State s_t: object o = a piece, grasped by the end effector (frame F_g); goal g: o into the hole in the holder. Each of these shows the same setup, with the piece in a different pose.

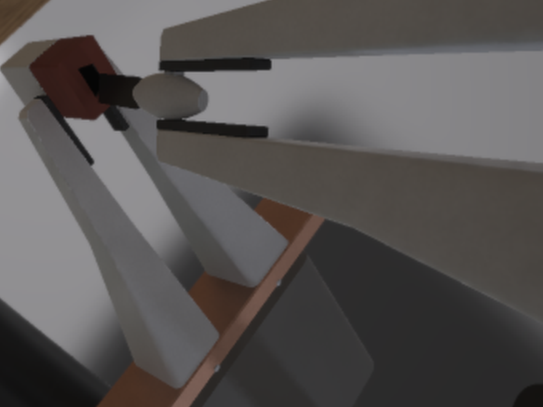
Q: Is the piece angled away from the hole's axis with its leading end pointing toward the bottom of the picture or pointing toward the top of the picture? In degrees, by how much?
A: Up, 3.4 deg

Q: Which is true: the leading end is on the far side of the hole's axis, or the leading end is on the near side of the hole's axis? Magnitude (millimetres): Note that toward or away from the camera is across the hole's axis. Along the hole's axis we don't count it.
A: Far side, 2.2 mm

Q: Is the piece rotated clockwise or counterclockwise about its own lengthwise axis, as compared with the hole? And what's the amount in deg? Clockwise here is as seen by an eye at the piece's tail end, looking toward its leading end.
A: Clockwise, 39.8 deg

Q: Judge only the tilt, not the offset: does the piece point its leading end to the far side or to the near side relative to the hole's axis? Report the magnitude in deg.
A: Far side, 3.4 deg

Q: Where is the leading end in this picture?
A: (104, 88)

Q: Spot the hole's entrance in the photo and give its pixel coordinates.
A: (92, 77)

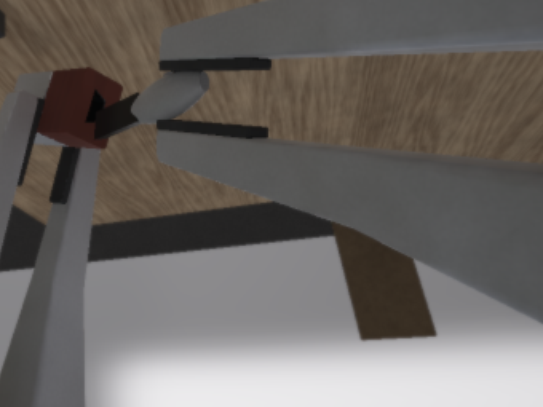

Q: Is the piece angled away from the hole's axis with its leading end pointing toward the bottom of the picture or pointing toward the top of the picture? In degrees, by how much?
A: Down, 16.6 deg

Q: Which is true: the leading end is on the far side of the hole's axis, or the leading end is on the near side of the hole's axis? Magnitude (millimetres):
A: Near side, 1.7 mm

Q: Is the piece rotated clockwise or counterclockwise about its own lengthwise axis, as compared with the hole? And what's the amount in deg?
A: Counterclockwise, 3.0 deg

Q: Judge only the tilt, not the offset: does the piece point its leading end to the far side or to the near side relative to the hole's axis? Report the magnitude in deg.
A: Far side, 3.2 deg

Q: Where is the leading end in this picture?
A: (100, 128)

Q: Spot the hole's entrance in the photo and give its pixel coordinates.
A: (96, 108)

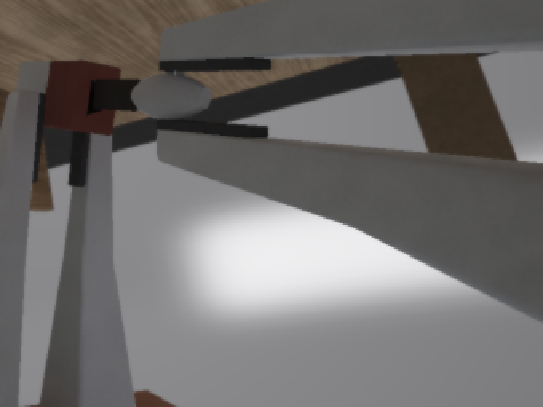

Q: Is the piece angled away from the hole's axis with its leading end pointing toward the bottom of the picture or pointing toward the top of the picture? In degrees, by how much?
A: Down, 1.0 deg

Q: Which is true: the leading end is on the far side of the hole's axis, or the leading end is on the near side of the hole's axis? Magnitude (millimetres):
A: Near side, 1.3 mm

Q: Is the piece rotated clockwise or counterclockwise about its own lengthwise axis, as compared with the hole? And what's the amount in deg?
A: Counterclockwise, 3.4 deg

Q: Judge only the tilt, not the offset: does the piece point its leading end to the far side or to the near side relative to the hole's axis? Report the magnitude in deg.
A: Near side, 0.5 deg

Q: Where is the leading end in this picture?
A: (99, 94)

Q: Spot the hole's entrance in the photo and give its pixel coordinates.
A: (96, 98)

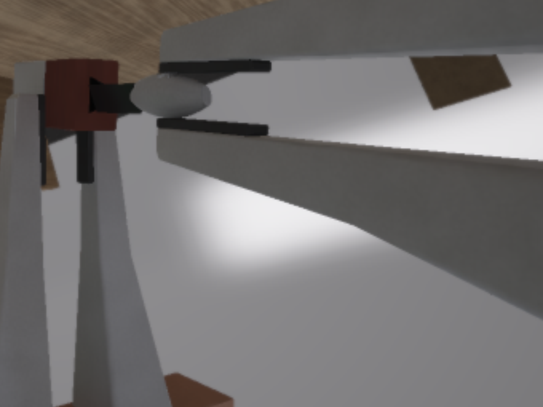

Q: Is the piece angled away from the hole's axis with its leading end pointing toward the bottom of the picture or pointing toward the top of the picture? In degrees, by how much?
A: Down, 1.2 deg

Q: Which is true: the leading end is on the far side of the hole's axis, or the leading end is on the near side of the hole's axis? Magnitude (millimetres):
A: 0.0 mm

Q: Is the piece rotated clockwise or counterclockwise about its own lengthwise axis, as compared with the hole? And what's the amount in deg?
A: Counterclockwise, 22.0 deg

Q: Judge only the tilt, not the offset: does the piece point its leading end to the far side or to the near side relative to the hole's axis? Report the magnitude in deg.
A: Near side, 1.1 deg

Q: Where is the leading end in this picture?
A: (97, 96)

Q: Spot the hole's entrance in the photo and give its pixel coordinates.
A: (96, 95)

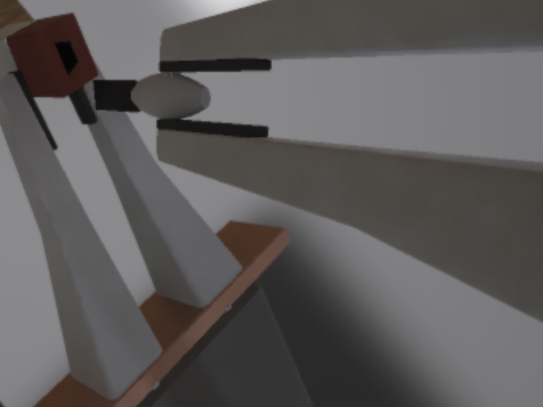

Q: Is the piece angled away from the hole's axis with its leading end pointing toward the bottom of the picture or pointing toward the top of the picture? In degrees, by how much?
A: Up, 0.8 deg

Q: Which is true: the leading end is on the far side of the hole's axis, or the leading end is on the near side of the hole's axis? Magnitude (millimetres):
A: Far side, 5.9 mm

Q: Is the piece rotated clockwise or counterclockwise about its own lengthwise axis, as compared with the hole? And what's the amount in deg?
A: Clockwise, 20.4 deg

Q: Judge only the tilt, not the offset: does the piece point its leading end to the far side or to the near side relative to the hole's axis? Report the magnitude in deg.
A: Far side, 2.2 deg

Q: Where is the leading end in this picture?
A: (99, 94)

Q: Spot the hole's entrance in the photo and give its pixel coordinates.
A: (67, 55)

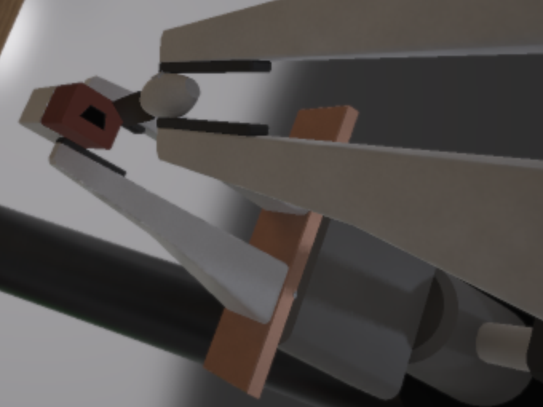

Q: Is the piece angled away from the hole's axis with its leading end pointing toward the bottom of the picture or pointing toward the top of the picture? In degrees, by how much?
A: Down, 6.7 deg

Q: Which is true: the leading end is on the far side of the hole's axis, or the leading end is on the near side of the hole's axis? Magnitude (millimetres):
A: Near side, 2.4 mm

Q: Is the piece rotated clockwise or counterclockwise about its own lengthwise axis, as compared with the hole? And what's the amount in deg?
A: Clockwise, 34.5 deg

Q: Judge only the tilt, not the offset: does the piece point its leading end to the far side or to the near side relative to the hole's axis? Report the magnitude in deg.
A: Far side, 10.1 deg

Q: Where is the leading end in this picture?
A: (123, 111)

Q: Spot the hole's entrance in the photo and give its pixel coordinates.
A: (95, 116)

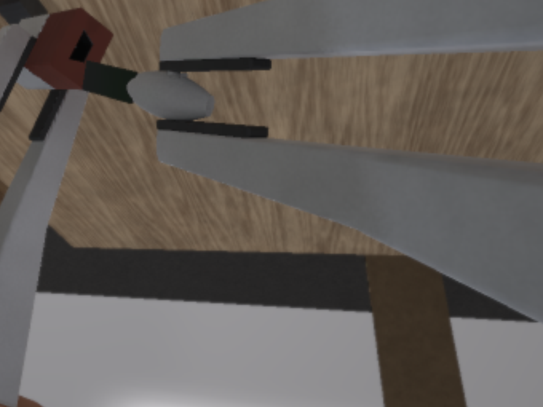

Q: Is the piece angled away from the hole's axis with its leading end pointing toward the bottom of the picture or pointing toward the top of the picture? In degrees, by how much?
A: Up, 11.7 deg

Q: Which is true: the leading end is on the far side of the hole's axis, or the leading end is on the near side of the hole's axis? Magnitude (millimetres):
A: Near side, 4.8 mm

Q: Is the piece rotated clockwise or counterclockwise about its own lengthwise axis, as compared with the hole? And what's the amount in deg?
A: Counterclockwise, 29.1 deg

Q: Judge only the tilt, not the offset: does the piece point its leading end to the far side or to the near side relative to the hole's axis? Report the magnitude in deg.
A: Near side, 8.9 deg

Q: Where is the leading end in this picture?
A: (88, 75)

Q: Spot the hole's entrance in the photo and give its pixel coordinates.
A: (82, 48)

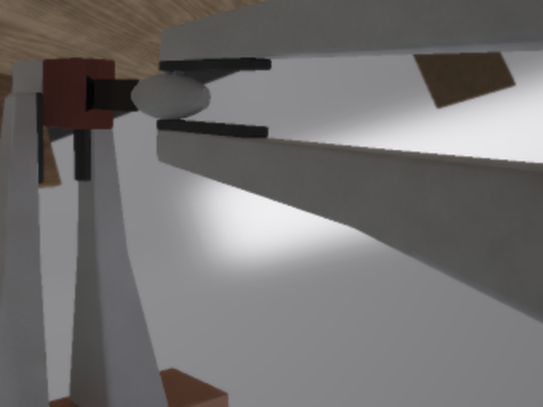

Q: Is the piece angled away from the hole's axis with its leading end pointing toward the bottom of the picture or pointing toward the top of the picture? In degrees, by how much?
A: 0.0 deg

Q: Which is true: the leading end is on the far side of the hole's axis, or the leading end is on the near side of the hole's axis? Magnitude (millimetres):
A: 0.0 mm

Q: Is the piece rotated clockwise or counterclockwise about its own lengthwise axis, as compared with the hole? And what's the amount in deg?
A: 0.0 deg

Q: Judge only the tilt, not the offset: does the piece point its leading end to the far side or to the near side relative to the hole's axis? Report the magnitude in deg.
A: 0.0 deg

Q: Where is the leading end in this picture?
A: (99, 94)

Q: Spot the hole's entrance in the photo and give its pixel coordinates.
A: (93, 94)
